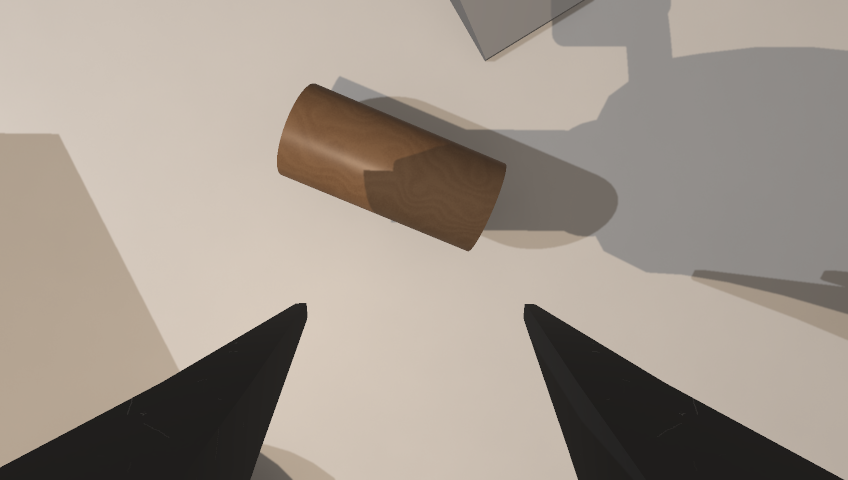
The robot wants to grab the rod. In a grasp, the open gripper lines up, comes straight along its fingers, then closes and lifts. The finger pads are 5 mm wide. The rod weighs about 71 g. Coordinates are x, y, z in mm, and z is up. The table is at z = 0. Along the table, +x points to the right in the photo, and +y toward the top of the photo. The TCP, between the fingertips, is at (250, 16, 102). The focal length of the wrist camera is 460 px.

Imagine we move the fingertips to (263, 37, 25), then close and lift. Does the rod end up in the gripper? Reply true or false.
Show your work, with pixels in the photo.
Open fingertips: (380, 219) and (514, 220)
Their height above the table: 25 mm
Way in: clear.
The fingers overlap it by 15 mm from their tips.
They meet a corner or a slope.
That's too steep for friction to hold.
Answer: false

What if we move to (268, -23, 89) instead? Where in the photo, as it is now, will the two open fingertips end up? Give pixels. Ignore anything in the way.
(382, 423) and (572, 423)

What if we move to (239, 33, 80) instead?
(289, 237) and (475, 238)

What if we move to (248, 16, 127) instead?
(272, 336) and (543, 337)

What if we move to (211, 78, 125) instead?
(89, 39) and (370, 43)

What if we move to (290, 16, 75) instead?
(451, 289) and (626, 290)

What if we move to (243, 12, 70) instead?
(310, 297) and (481, 297)

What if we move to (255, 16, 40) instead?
(357, 274) and (501, 274)

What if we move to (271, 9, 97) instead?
(390, 326) and (596, 327)
